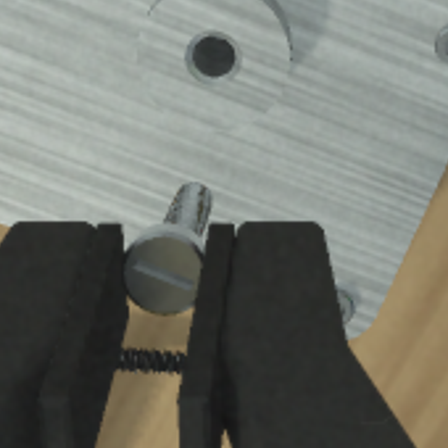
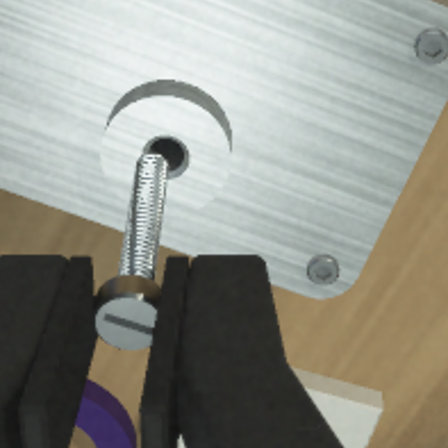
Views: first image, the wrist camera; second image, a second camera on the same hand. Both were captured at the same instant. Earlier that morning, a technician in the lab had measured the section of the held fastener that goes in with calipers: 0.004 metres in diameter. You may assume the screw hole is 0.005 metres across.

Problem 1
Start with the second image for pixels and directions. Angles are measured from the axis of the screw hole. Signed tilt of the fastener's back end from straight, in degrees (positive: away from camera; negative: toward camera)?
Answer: +8°
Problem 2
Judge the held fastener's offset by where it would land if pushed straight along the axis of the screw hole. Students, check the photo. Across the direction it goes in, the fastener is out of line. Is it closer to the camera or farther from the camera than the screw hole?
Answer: Closer
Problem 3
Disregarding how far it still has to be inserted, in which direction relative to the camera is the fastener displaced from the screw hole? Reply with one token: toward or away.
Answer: toward
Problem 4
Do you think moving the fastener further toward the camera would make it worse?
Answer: Yes
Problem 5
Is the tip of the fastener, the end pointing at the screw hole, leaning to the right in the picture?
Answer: No
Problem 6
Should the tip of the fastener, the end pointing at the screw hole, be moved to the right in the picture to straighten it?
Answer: Yes
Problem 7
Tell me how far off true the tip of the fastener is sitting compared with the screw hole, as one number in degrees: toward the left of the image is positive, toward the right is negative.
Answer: 2°
